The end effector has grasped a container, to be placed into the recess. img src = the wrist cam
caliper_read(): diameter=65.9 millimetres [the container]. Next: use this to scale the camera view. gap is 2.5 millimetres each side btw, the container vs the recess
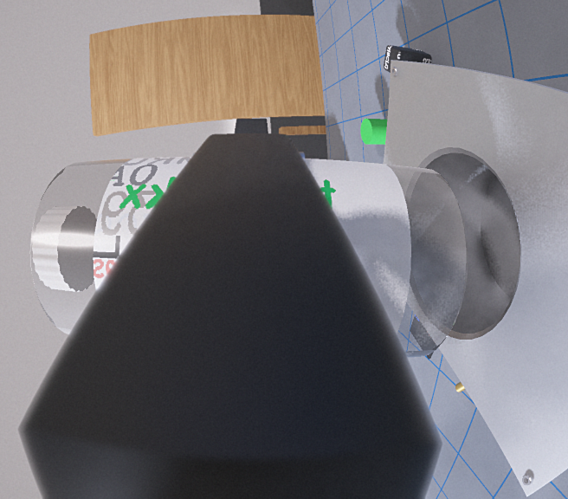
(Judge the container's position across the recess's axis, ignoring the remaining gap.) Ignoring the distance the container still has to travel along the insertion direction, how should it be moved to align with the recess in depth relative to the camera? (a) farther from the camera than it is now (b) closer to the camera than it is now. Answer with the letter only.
a
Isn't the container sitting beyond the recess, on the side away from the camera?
No
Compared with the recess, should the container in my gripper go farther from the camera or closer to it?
It should go farther from the camera.
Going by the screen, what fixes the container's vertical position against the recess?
Bring it higher
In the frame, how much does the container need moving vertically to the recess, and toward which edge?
5.0 mm, toward the top edge
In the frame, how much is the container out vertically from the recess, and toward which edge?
5.0 mm, toward the bottom edge
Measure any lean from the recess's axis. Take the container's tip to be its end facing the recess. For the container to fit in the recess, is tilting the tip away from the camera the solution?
Yes
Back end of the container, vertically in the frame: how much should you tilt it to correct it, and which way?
9°, down
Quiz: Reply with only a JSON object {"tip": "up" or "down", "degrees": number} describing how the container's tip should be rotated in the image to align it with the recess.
{"tip": "up", "degrees": 9}
